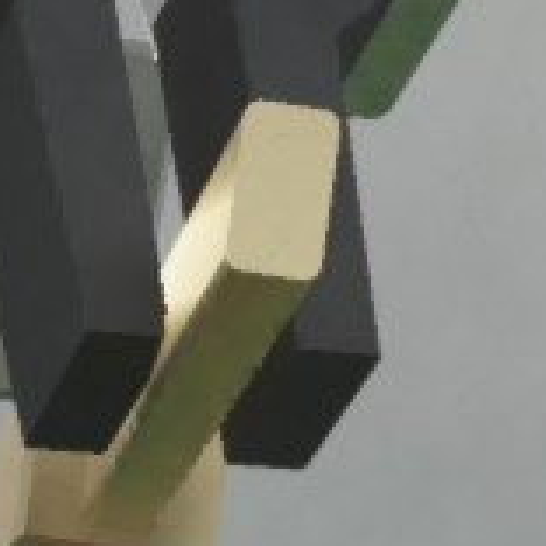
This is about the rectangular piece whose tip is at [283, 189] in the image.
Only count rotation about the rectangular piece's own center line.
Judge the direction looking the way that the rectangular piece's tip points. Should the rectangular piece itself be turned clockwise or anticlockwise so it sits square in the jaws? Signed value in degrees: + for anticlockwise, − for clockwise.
-9
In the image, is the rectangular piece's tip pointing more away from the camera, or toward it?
toward
